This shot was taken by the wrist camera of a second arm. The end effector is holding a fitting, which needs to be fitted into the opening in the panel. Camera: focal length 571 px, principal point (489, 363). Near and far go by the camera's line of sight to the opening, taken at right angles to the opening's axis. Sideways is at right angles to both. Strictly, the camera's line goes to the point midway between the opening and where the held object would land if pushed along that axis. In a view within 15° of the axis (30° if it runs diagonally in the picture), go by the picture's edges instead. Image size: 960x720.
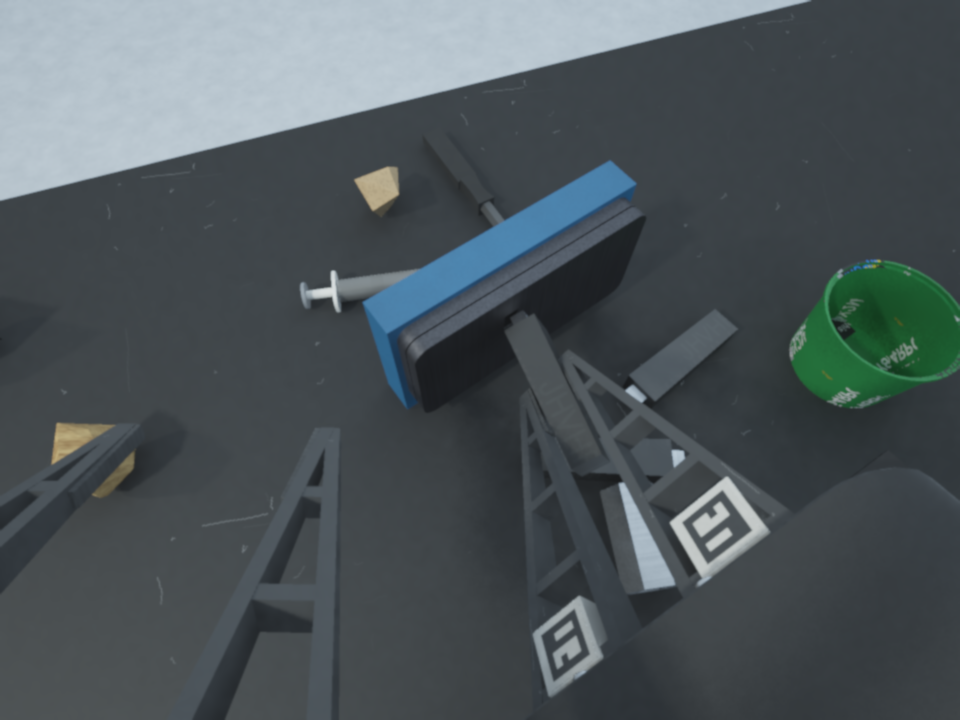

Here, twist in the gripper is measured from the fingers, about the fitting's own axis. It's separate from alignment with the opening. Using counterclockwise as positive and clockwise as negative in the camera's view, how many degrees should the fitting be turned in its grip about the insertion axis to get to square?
+13°

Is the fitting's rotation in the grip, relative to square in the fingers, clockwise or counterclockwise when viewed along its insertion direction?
Clockwise

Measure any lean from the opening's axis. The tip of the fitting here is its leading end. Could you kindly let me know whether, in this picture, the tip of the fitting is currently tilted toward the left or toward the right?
The tip is tilted toward the right.

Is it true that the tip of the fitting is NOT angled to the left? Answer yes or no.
yes

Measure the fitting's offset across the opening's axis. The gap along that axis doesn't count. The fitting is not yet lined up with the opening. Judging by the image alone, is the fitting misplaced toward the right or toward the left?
Toward the right

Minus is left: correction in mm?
-2.9 mm

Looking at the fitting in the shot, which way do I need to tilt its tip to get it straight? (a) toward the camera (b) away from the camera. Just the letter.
a

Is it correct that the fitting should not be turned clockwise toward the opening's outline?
No
